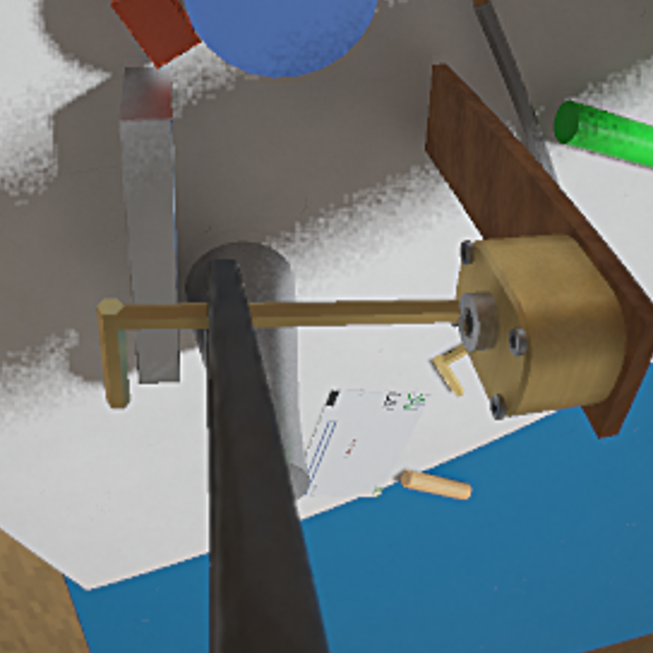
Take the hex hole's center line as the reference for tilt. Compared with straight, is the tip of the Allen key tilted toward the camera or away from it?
The tip is tilted 2.2° away from the camera.
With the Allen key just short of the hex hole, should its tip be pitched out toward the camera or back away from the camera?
Out toward the camera
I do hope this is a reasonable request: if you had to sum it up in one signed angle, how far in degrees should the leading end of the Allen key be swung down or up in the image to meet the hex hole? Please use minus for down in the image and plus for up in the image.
+3.7°
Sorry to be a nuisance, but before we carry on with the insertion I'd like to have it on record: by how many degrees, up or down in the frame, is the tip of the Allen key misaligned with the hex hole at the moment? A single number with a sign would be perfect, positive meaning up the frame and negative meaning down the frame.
-3.7°
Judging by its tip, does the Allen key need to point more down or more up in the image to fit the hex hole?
up
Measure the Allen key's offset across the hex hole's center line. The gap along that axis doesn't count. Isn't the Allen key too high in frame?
Yes
